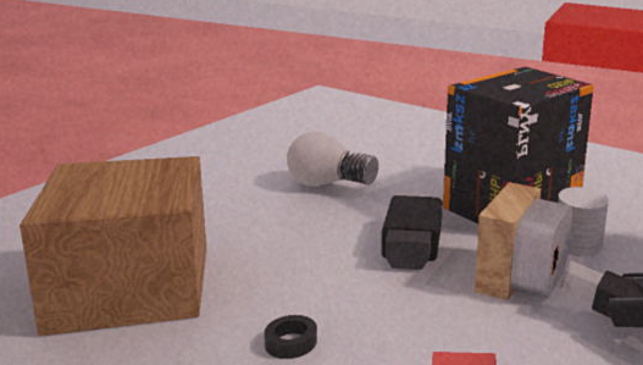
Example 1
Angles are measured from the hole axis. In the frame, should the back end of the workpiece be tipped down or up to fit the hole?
up

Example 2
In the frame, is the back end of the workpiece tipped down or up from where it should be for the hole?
down

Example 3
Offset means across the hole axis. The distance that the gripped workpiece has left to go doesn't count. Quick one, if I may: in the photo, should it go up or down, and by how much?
Up, 5.0 mm
